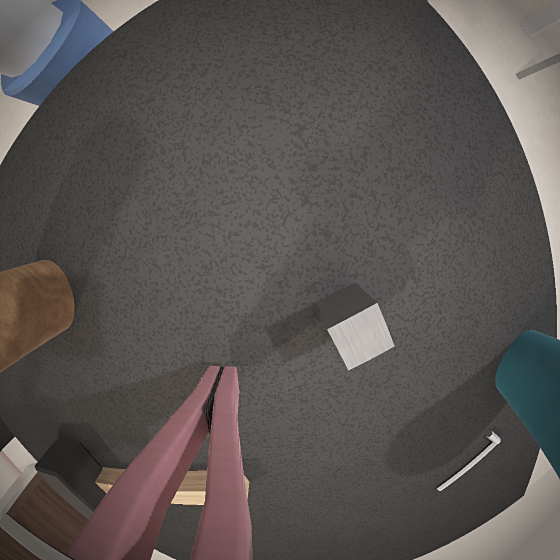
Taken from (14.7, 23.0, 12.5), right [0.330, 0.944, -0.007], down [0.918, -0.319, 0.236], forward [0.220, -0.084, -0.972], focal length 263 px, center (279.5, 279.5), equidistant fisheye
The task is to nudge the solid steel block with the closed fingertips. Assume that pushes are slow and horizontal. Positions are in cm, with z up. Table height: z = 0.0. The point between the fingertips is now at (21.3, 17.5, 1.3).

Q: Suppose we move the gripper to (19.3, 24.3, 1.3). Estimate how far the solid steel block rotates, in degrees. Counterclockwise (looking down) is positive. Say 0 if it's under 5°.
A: -30
